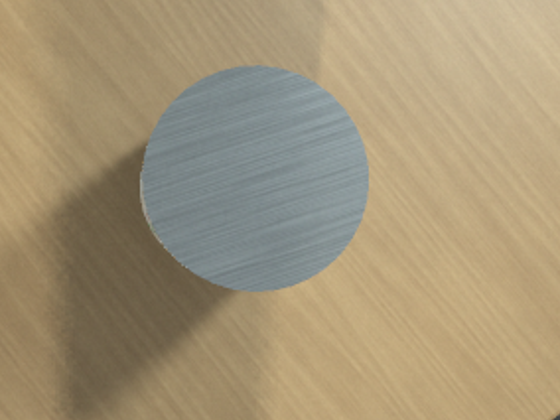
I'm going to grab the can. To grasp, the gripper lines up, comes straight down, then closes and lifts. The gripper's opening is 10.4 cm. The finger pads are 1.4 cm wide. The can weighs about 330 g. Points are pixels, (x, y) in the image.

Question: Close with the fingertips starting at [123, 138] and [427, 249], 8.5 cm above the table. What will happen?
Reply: It's held firmly, and lifts cleanly.
